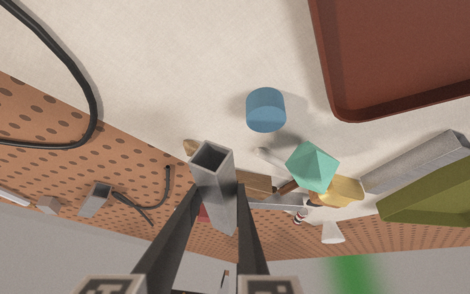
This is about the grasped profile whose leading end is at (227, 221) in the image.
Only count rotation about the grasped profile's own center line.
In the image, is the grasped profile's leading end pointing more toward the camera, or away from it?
away

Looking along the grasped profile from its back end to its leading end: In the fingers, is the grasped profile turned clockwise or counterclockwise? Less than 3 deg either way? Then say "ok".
clockwise
